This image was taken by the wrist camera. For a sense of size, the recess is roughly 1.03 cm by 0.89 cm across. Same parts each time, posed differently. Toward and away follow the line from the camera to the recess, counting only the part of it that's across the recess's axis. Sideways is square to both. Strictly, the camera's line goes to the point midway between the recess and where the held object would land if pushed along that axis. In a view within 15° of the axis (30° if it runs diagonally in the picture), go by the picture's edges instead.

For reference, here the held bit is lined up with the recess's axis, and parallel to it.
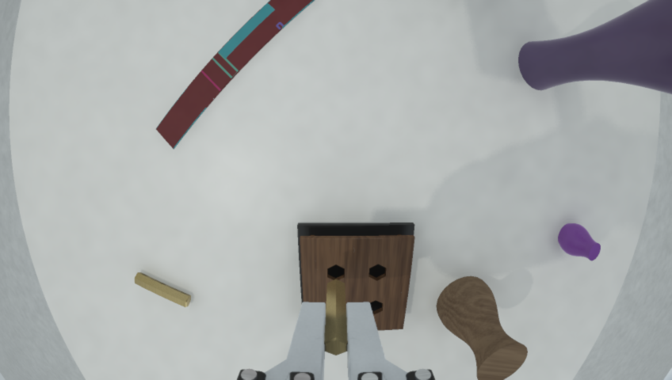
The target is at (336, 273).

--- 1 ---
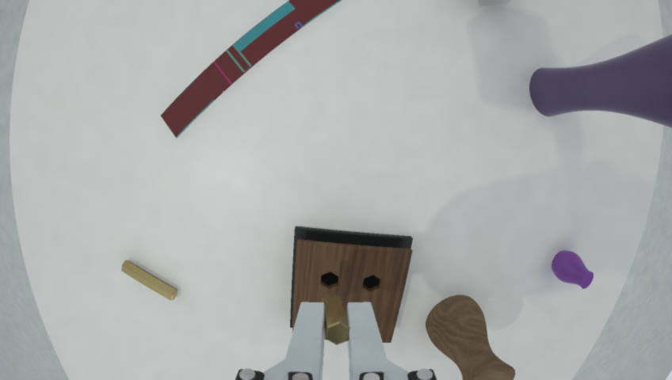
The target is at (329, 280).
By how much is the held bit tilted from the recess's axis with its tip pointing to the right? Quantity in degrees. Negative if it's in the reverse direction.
-4
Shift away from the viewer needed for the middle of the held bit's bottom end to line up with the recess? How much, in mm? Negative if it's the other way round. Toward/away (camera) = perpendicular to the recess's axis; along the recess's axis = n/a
-6.2

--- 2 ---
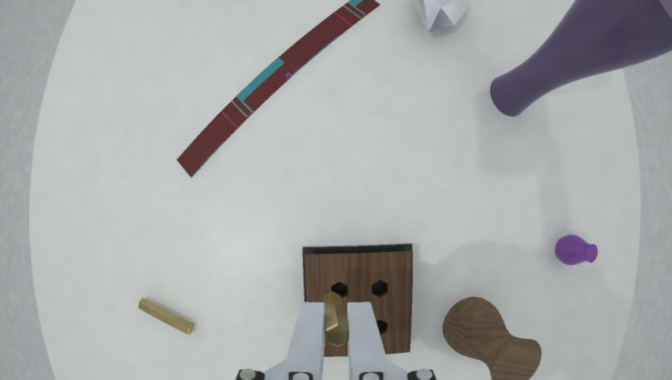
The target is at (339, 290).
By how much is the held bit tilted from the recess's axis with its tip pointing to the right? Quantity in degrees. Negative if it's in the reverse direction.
-4
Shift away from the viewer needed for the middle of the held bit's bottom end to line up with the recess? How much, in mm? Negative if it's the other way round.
-0.7

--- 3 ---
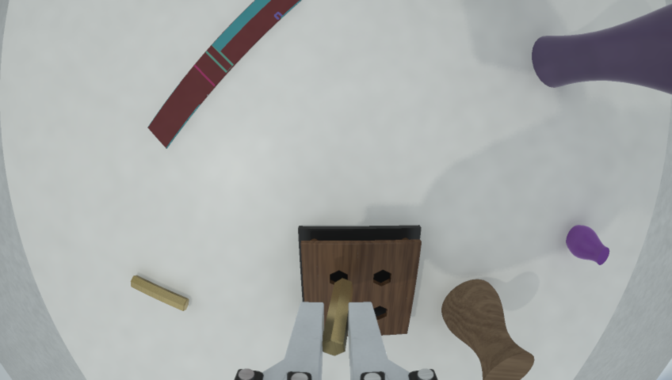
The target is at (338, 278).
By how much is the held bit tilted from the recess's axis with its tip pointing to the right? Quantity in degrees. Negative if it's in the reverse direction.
7
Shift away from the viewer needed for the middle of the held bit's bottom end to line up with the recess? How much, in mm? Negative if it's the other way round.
0.1

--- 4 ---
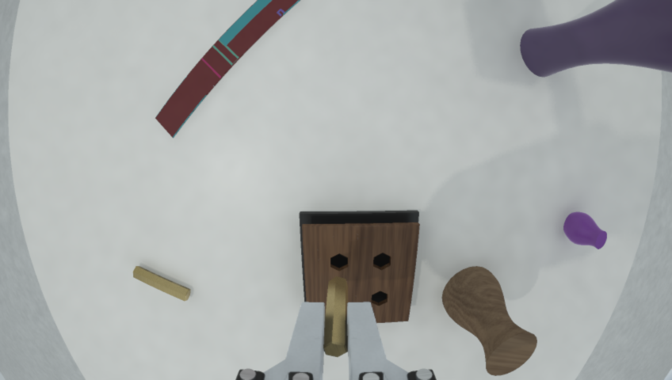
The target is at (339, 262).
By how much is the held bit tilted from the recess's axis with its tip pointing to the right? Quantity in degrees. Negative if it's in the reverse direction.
2
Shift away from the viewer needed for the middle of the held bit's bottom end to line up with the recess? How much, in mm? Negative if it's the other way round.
-5.2

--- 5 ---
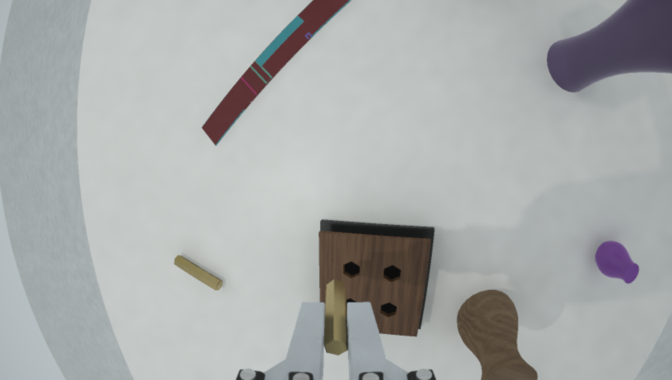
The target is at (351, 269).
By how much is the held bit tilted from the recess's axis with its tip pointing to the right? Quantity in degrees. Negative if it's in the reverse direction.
-14
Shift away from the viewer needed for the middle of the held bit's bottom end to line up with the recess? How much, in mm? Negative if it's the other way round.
-1.8

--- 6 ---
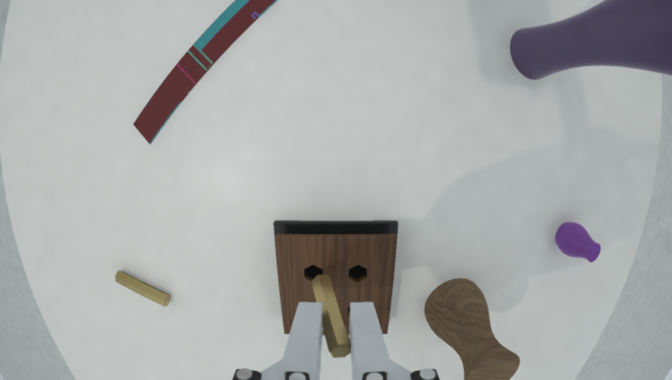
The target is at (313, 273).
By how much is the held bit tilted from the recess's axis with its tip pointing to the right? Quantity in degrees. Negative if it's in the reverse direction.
-14

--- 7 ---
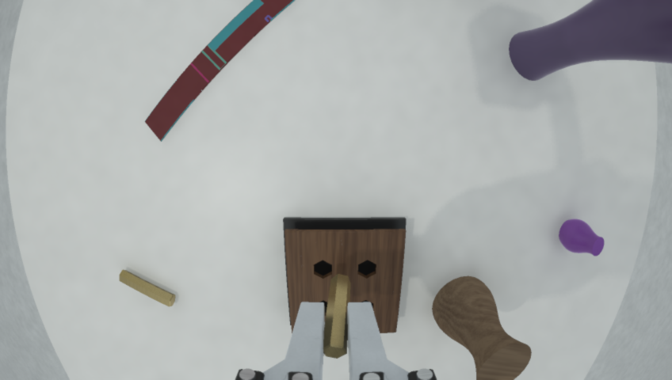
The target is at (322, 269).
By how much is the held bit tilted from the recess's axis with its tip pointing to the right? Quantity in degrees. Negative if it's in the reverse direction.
4
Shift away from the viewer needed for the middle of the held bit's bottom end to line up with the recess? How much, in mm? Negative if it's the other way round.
-2.4
